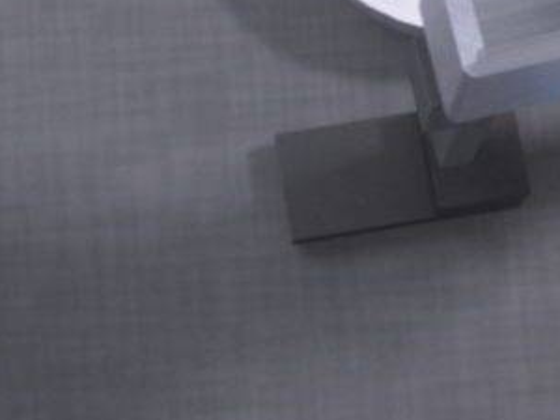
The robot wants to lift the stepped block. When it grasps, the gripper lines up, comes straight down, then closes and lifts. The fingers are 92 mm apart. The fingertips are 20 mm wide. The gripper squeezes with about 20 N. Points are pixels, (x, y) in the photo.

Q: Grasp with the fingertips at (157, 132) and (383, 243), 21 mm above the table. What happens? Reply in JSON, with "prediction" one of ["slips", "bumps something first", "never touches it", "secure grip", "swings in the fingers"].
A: {"prediction": "never touches it"}
